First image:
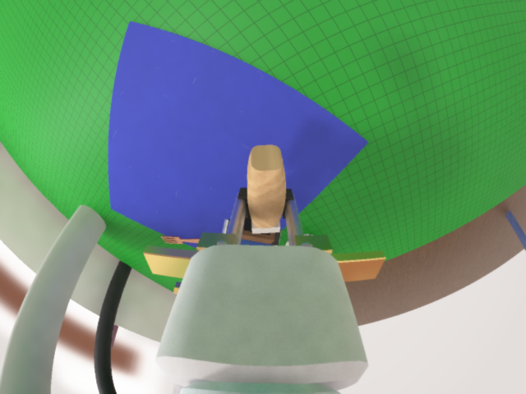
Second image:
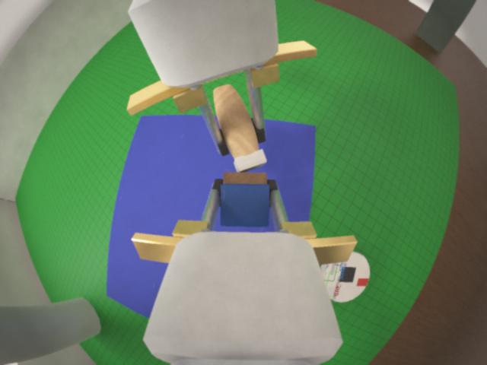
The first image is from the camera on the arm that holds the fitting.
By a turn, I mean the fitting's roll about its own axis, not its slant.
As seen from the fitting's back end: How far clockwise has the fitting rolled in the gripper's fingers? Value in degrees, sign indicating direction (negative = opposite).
-5
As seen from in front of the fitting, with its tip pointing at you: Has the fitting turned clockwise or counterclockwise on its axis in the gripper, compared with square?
clockwise
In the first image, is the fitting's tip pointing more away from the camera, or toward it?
away
